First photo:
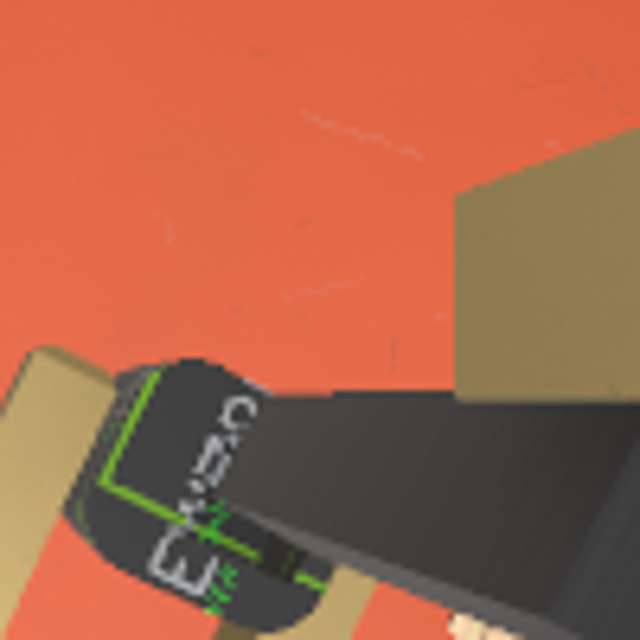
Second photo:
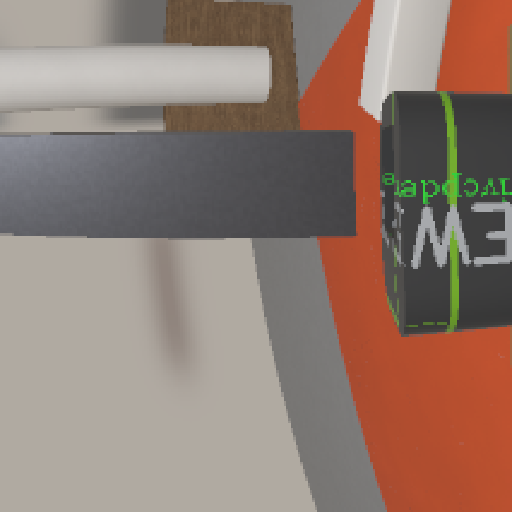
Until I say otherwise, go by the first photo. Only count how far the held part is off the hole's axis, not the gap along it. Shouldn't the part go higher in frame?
No
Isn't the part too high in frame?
Yes
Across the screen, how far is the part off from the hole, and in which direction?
2.0 mm to the right
